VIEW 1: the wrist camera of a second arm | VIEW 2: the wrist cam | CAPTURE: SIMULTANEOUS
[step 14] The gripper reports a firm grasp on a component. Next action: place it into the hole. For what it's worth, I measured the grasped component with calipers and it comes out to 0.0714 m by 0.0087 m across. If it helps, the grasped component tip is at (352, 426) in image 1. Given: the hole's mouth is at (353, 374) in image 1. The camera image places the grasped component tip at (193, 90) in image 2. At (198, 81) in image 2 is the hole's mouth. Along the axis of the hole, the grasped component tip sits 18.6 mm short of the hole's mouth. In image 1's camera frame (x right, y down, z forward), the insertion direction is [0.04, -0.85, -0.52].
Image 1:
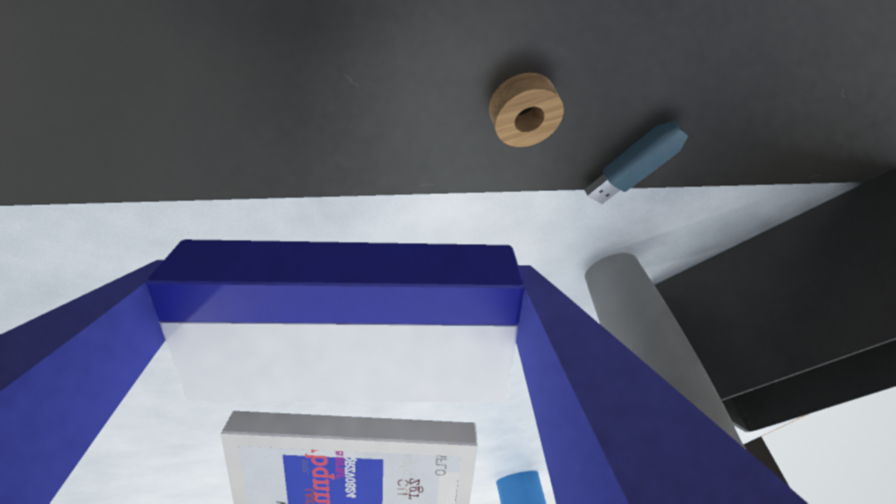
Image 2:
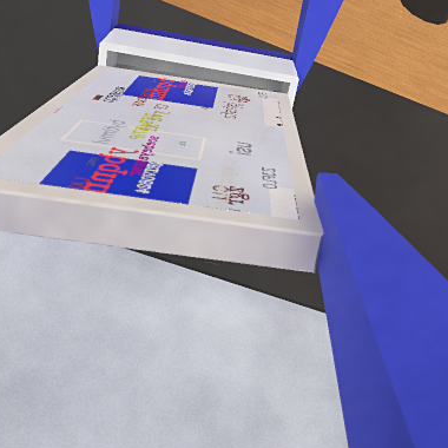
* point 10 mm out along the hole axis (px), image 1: (355, 400)
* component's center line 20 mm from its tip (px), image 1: (353, 474)
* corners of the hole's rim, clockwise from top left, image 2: (107, 50), (290, 82), (284, 110), (104, 79)
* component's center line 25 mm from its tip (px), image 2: (185, 107)
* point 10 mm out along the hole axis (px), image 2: (196, 88)
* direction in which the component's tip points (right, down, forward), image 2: [-0.02, -0.33, 0.94]
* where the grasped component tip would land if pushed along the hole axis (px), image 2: (196, 76)
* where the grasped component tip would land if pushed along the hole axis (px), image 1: (348, 380)
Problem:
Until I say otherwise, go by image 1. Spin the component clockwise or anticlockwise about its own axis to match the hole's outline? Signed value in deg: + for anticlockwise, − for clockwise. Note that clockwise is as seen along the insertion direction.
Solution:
-2
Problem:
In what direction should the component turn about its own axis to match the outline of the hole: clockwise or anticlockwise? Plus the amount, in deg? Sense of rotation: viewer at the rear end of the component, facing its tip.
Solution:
2° clockwise
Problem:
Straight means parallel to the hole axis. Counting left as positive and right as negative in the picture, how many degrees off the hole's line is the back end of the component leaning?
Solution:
3°
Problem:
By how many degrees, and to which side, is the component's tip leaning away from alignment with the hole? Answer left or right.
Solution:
3 degrees, right
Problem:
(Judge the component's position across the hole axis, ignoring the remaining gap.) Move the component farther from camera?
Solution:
Yes
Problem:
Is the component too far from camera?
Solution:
No
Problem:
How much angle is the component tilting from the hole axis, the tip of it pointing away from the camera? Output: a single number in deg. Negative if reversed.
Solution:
4
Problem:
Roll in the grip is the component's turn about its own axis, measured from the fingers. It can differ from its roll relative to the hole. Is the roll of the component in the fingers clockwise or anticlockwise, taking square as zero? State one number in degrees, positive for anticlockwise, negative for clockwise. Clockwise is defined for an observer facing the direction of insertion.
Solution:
-6
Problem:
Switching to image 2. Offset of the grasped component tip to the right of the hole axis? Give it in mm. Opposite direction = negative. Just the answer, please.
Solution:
-1.1
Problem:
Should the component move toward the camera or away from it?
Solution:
away
